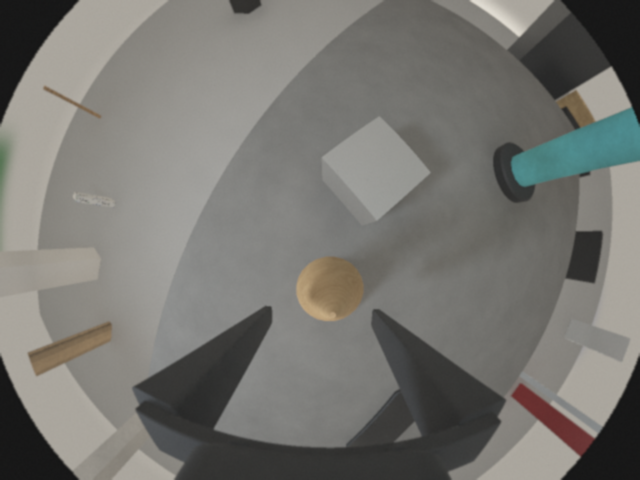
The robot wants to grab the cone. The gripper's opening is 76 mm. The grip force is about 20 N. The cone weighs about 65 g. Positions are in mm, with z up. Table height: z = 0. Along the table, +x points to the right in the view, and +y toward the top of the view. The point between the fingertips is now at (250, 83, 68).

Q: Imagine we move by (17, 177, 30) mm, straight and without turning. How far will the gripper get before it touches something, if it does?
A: All the way

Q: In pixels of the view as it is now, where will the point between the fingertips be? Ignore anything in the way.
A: (345, 76)

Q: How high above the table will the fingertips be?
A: 98 mm

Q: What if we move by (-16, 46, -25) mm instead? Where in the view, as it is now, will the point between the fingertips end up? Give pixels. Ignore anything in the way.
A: (303, 254)

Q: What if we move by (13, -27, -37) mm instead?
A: (335, 329)

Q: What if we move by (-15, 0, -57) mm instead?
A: (307, 296)

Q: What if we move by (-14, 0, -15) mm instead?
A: (304, 310)

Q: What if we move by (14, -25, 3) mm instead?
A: (340, 347)

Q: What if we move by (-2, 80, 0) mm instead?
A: (319, 209)

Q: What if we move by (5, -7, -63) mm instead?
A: (326, 301)

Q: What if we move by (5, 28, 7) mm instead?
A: (328, 283)
